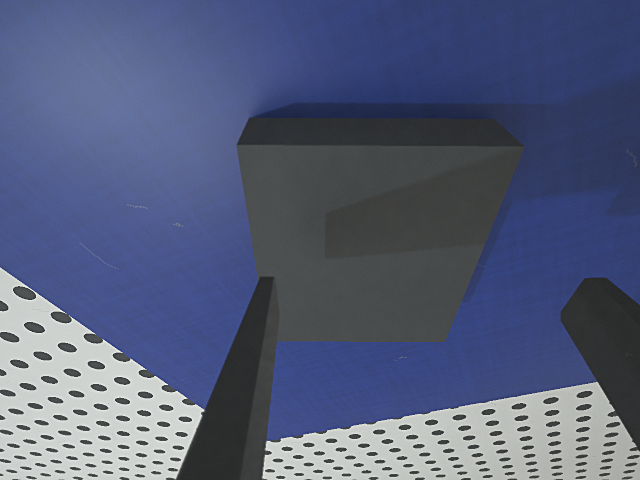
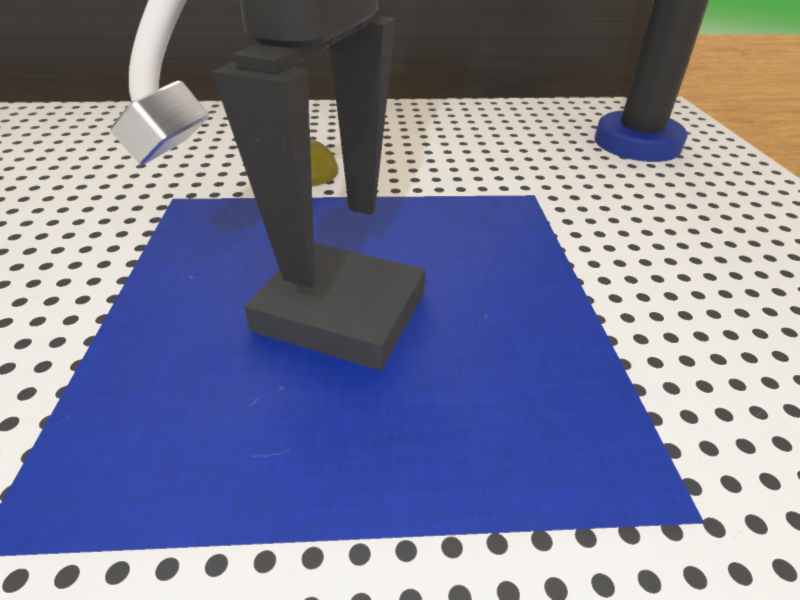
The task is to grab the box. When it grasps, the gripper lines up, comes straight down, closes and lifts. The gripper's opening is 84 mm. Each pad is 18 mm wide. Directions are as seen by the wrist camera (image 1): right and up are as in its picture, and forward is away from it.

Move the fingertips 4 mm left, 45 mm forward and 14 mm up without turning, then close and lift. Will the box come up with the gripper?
No

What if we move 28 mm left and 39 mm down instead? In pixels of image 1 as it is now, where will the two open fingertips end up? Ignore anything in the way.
(178, 432) and (472, 433)

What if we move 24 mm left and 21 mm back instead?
(158, 309) and (533, 310)

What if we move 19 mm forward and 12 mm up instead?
(284, 252) and (530, 252)
